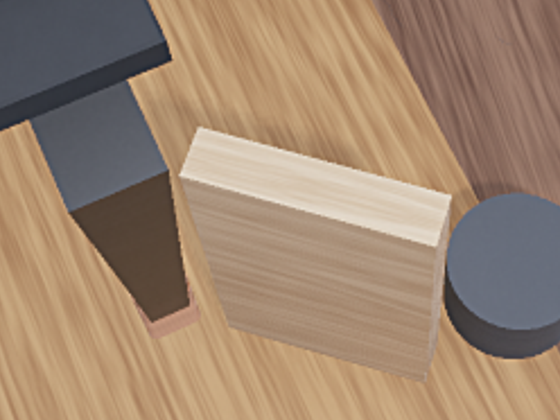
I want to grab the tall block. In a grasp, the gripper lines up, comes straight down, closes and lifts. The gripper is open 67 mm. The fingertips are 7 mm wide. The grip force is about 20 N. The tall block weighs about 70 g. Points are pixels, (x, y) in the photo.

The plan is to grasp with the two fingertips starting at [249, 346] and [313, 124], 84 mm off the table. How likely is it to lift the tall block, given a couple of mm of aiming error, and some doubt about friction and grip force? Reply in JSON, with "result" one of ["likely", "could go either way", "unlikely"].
{"result": "likely"}
